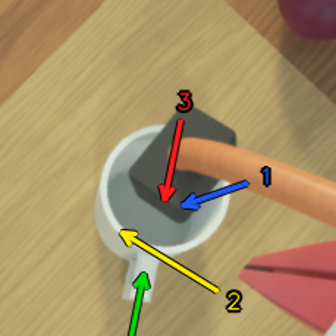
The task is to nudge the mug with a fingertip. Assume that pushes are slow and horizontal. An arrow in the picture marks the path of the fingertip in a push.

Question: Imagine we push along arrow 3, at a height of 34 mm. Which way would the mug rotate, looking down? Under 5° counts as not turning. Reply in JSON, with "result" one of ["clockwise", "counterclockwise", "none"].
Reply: {"result": "clockwise"}
